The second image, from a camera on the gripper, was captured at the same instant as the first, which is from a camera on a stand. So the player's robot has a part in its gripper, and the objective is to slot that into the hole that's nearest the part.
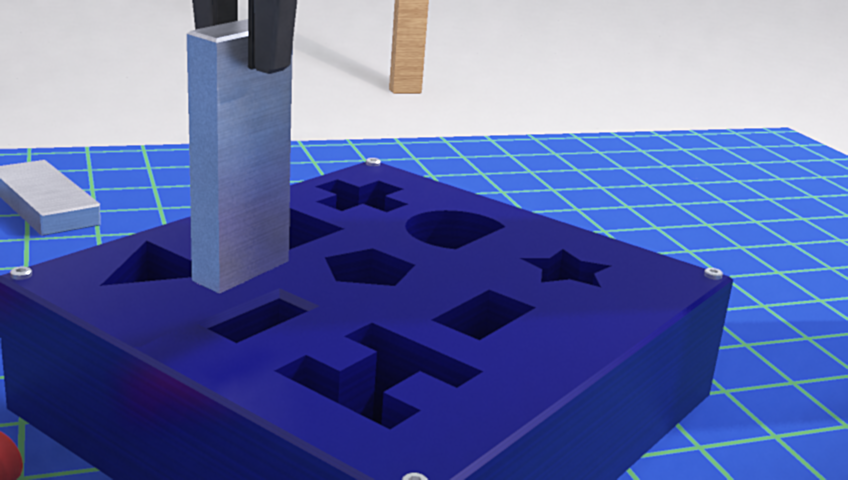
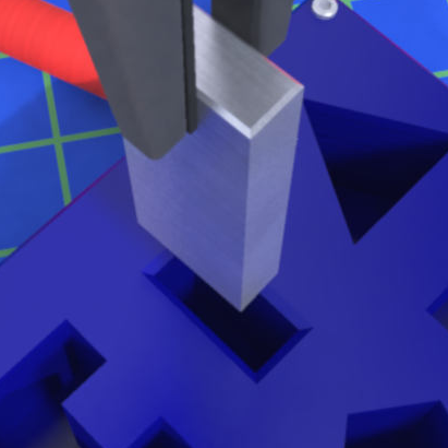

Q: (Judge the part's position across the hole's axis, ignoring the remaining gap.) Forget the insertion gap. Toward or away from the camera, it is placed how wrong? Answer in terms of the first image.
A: Too much toward the camera

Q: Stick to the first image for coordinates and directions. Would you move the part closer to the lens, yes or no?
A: No

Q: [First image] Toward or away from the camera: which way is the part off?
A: Toward the camera

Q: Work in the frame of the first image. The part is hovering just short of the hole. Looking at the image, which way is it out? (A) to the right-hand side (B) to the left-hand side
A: B

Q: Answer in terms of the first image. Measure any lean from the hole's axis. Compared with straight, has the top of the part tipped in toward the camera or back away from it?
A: It has tipped 3 degrees in toward the camera.

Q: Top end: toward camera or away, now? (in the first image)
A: toward

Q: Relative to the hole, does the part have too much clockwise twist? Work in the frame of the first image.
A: No.
